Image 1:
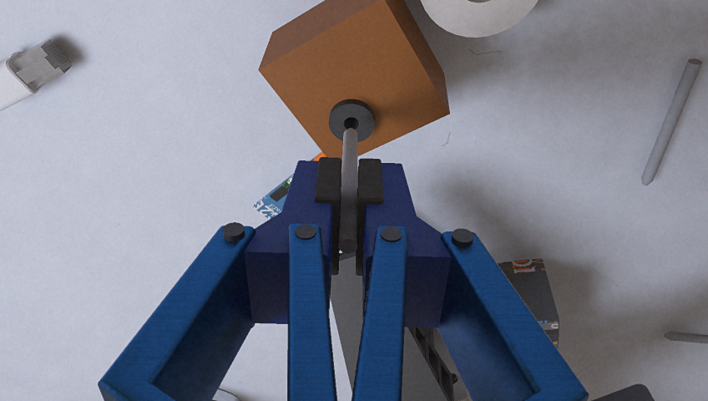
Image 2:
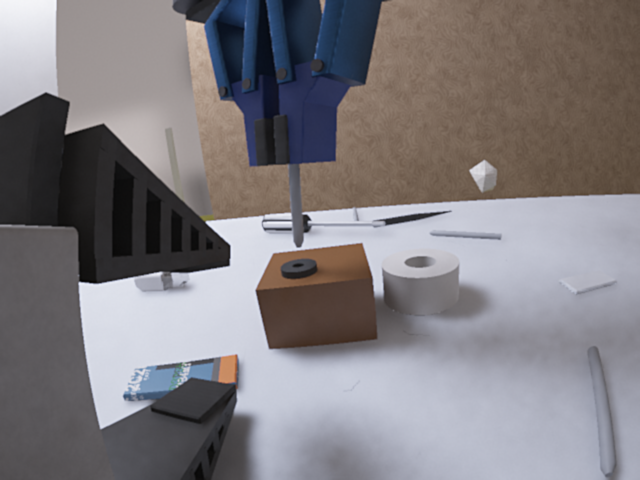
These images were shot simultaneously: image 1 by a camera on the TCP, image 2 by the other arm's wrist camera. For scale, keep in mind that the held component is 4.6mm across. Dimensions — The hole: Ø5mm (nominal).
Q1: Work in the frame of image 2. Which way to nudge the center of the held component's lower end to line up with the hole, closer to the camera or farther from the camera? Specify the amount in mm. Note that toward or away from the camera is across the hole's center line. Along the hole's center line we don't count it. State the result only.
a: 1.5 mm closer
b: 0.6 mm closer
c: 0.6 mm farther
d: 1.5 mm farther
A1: a

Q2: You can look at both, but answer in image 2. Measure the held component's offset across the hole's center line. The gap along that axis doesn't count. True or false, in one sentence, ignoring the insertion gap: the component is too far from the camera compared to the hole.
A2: True, it is too far from the camera.

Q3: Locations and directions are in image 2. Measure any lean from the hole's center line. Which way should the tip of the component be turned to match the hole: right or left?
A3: Right

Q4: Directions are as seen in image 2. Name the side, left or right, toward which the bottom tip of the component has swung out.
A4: left

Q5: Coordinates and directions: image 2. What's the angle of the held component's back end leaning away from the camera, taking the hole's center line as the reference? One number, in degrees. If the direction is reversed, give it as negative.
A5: 2.1

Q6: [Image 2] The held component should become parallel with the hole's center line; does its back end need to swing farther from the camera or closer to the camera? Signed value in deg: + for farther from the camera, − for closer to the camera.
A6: -2.1
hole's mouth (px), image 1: (351, 123)
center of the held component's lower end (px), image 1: (350, 130)
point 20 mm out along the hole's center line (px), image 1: (348, 160)
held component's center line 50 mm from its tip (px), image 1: (348, 230)
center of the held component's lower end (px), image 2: (298, 247)
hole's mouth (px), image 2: (298, 265)
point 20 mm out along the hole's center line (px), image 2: (291, 218)
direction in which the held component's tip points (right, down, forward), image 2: [0.05, 0.97, 0.24]
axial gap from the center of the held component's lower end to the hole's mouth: 7.1 mm
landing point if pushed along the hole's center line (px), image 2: (301, 263)
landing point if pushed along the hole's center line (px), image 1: (351, 118)
